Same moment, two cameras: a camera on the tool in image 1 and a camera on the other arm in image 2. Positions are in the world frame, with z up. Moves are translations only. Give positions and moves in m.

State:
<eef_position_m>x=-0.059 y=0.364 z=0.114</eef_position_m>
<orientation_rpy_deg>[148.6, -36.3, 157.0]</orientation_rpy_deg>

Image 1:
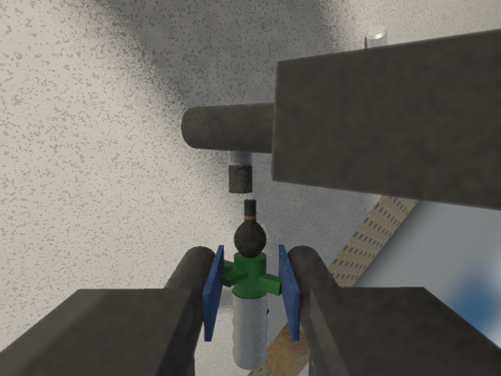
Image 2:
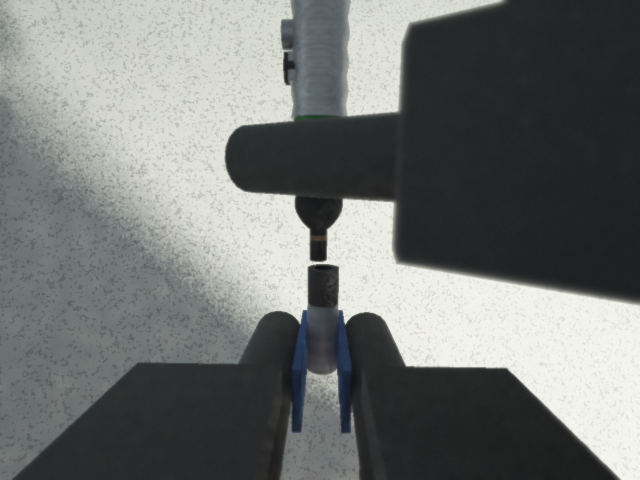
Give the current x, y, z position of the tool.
x=-0.059 y=0.364 z=0.114
